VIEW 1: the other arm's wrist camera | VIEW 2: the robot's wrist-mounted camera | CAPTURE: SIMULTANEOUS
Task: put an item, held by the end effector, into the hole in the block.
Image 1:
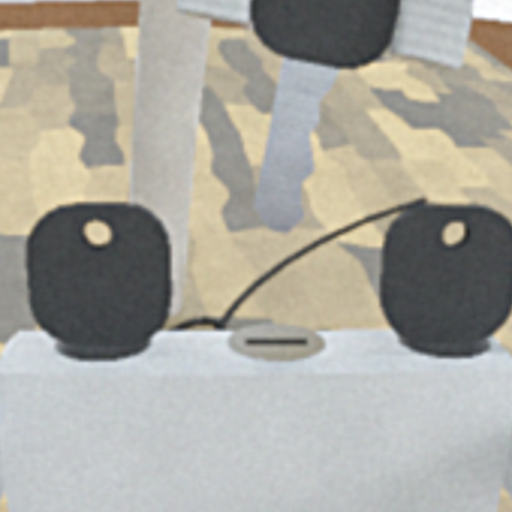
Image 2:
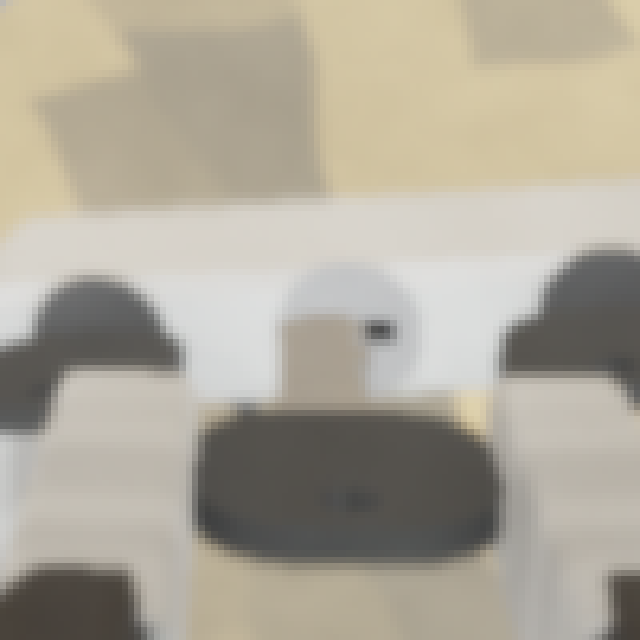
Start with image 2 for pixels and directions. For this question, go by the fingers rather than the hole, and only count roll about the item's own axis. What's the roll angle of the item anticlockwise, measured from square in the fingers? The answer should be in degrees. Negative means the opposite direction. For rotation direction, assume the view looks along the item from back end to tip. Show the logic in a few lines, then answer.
Across its tip, its midline runs from (311, 322) to (340, 323)
Square in the fingers, that would run from (311, 322) to (340, 323)
So it's rolled about 0°
=> 0

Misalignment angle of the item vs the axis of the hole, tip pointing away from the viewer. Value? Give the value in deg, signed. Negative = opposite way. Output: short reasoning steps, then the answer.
Tip at (326, 323)
30 mm back along its center line: (341, 448)
If it were straight, that would be at (266, 457)
The difference has a component of 33.9 px toward the viewer
At about 12.26 px/mm, that's 33.9 / 12.26 = 2.8 mm
Its back end leans asin(2.8 / 30) = 5° that way, so its tip points away from the viewer
=> 5

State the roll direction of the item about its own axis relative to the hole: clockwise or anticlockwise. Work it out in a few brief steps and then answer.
Across its tip, its midline runs from (311, 322) to (340, 323)
Matched to the hole, that would run from (311, 324) to (340, 321)
So it's rolled about 7° clockwise
=> clockwise

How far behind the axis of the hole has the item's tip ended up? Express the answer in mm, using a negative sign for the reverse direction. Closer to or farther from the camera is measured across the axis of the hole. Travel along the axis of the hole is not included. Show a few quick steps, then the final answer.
Image 2: tip at (326, 323), hole at (349, 332)
Image 1: tip at (278, 230), hole at (276, 341)
Let g be the gap along the axis, d the offset away from image 2's camera, and s the offset to the right in image 2
s ≈ -2.4 mm
In image 2 it looks 0.0 mm out along the axis: 0.36 g + 0.93 d + 0.02 s = 0.0
In image 1 it looks 16.8 mm out along the axis: 0.93 g - 0.35 d - 0.14 s = 16.8
Solving: g = 15.5 mm, d = -5.9 mm
=> -5.9

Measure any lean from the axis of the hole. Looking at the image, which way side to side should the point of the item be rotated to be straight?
Right

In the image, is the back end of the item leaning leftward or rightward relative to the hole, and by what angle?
Rightward, 9°
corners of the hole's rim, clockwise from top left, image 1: (245, 339), (306, 338), (308, 344), (245, 344)
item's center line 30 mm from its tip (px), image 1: (318, 35)
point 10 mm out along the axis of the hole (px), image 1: (278, 278)
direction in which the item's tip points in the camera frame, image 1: [-0.18, 0.93, 0.32]
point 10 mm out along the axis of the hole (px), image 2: (335, 368)
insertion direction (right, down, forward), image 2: [0.22, -0.22, 0.95]
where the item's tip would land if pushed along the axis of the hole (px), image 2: (348, 271)
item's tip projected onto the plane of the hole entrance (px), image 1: (276, 326)
